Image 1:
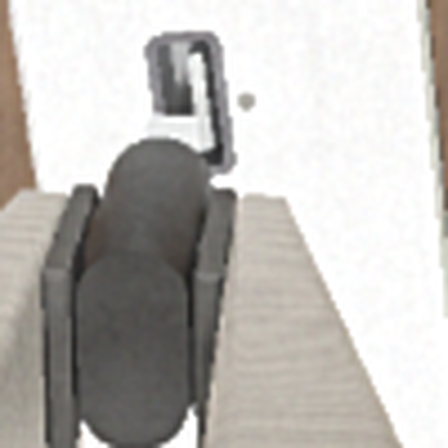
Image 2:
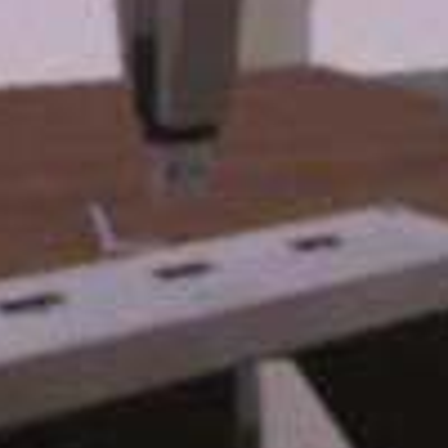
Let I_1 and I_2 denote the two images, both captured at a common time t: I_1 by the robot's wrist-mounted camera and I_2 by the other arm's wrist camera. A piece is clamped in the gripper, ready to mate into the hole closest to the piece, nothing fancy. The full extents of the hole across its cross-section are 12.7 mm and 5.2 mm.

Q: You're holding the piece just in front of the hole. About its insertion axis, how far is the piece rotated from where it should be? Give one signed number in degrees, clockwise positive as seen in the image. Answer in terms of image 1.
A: +7°

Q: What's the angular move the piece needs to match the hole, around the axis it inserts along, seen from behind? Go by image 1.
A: 7 degrees counterclockwise

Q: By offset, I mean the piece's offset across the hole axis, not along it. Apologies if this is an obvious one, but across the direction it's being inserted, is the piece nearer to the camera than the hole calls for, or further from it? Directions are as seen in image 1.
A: further
